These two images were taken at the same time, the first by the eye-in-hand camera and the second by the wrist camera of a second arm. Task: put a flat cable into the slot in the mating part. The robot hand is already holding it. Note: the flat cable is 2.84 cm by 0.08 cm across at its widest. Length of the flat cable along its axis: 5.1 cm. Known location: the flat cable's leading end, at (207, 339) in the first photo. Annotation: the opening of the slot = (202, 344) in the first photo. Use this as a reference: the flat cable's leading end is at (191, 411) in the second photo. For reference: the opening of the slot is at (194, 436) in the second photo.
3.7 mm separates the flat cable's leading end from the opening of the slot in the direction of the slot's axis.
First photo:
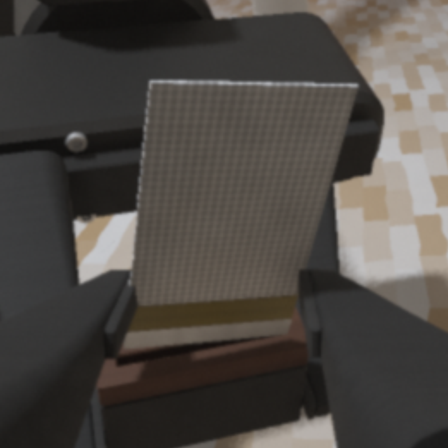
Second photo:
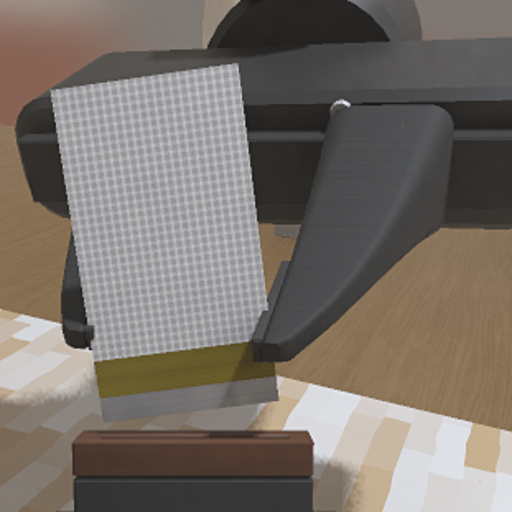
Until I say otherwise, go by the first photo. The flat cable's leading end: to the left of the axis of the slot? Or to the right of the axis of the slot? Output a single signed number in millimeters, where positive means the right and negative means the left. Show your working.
Tip at (207, 339), slot at (202, 344)
Gap along the axis ≈ 3.7 mm
Pushed straight in, it lands at (207, 353)
Its miss has a component of 5.4 px to the right
Scale that way ≈ 5.76 px/mm
Offset = 5.4 / 5.76 = 0.9 mm
=> 0.9
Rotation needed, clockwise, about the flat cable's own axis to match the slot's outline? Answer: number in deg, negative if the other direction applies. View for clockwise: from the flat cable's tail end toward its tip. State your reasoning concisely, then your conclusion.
Across its tip, its midline runs from (126, 346) to (284, 332)
Matched to the slot, that would run from (126, 348) to (284, 331)
So it's rolled about 1° clockwise
=> -1
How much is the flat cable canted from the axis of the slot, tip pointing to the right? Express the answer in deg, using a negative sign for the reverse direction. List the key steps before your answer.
Tip at (207, 339)
50 mm back along its center line: (256, 91)
If it were straight, that would be at (208, 93)
The difference has a component of 48.9 px to the right
At about 7.63 px/mm, that's 48.9 / 7.63 = 6.4 mm
Its tail end leans asin(6.4 / 50) = 7° that way, so its tip points to the left
=> -7
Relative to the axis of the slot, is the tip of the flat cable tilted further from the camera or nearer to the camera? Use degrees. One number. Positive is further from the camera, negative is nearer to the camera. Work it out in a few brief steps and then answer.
If it were straight, the flat cable would be seen about 38° from end-on
It's seen about 40° from end-on
Its tail end leans 40 - 38 = 2° further from the camera, so its tip points nearer to the camera
=> -2
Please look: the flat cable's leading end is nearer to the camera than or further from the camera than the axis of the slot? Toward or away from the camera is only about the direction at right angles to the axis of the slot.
nearer
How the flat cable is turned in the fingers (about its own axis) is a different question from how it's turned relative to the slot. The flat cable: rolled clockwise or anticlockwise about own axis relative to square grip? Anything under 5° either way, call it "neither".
anticlockwise
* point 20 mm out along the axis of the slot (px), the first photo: (202, 264)
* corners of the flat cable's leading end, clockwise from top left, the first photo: (125, 344), (283, 331), (285, 334), (126, 348)
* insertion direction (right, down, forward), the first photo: [-0.05, 0.80, 0.60]
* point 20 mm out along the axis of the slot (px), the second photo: (193, 309)
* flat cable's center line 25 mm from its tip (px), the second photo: (168, 254)
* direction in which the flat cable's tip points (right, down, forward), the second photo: [0.13, 0.98, 0.15]
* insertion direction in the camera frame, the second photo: [0.00, 0.99, 0.15]
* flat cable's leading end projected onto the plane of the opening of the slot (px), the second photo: (191, 433)
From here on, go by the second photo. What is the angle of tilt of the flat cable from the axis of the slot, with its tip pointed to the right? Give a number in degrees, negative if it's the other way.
7
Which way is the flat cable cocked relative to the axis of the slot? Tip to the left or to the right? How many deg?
right, 7°
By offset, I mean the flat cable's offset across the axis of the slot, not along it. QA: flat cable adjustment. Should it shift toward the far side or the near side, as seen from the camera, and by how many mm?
Near side, 2.0 mm
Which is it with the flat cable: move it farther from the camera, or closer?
Move it closer to the camera, 2.0 mm.
